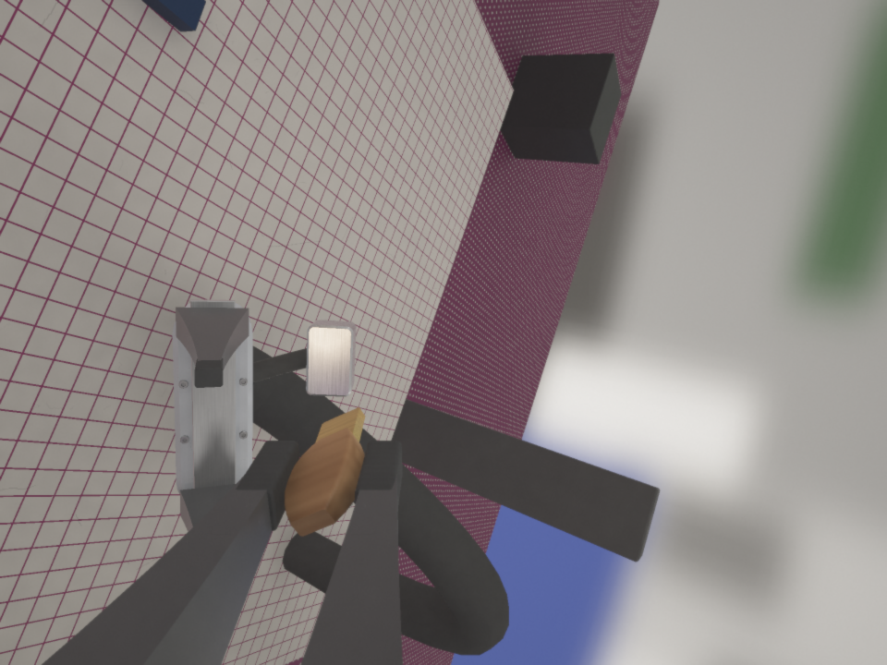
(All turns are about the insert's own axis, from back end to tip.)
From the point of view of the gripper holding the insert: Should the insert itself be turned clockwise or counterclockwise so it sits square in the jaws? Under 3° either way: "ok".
clockwise
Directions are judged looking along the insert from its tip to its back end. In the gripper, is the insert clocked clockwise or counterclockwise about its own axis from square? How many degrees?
clockwise, 27°
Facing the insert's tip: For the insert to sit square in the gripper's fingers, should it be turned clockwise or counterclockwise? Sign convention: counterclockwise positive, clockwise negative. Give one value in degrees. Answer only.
27
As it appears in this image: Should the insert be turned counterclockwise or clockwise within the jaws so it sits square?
clockwise
